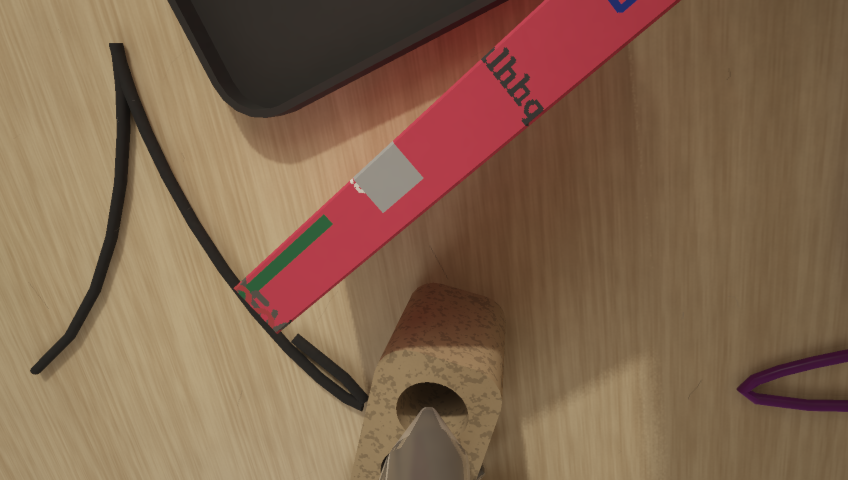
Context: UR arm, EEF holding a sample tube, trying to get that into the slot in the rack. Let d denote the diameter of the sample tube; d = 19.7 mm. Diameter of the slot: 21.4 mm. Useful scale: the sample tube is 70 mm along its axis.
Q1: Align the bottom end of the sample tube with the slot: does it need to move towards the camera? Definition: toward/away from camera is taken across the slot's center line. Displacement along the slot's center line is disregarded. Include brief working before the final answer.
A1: Tip at (428, 414), slot at (431, 413)
Gap along the axis ≈ 6.2 mm
Pushed straight in, it lands at (432, 399)
Its miss has a component of 13.2 px towards the camera
Scale that way ≈ 2.83 px/mm
Offset = 13.2 / 2.83 = 4.7 mm
Final answer: No
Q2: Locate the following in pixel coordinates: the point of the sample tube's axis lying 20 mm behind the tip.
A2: (428, 472)
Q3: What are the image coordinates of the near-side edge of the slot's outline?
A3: (439, 383)
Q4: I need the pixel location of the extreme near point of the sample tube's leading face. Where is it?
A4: (430, 406)
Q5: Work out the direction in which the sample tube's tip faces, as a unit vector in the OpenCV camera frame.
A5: [0.02, -0.34, 0.94]
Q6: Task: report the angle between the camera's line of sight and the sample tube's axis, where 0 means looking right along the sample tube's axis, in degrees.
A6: 40°
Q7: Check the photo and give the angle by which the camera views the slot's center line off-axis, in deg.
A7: 40°
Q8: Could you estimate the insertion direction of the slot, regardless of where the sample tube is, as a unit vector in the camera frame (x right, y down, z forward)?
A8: [0.18, -0.31, 0.93]
